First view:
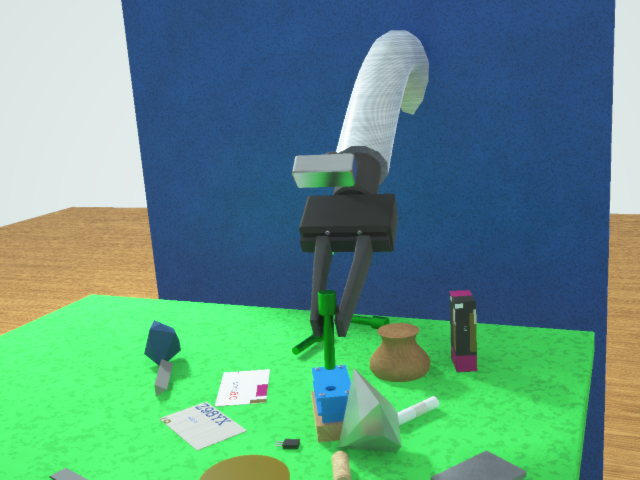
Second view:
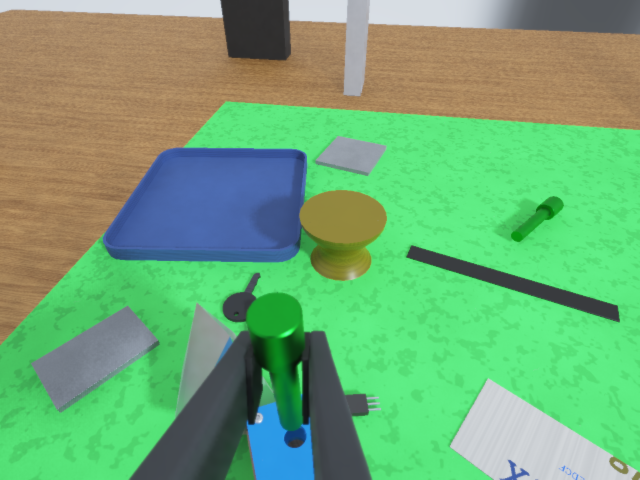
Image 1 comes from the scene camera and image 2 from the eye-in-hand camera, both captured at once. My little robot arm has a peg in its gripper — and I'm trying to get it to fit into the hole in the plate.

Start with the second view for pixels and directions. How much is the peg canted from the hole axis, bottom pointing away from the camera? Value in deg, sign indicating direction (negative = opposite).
1.4
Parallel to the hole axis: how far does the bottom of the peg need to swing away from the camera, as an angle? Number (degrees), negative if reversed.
-1.4
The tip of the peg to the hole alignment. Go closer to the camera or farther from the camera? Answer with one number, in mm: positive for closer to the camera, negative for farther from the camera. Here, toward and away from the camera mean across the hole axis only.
-1
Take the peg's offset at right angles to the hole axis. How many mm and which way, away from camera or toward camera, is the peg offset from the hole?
1 mm toward the camera.
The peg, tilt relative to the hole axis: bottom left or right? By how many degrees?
1.4° right
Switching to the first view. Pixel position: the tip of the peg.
(330, 367)
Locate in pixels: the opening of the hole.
(330, 388)
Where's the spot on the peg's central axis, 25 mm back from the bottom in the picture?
(329, 342)
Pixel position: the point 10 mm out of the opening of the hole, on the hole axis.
(330, 378)
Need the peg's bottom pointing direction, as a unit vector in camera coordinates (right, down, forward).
[0.04, 0.98, 0.21]
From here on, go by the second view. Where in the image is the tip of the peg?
(291, 418)
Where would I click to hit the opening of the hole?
(295, 435)
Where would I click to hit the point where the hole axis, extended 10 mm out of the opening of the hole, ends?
(294, 426)
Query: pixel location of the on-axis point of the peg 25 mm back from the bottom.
(287, 391)
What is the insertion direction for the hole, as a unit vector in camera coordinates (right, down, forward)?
[0.00, 0.75, 0.66]
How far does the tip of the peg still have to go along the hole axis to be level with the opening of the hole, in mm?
20 mm
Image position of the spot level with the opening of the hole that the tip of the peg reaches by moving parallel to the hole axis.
(293, 438)
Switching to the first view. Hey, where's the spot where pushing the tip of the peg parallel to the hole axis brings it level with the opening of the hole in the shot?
(331, 387)
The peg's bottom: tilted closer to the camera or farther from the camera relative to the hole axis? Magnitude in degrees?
1.2° closer
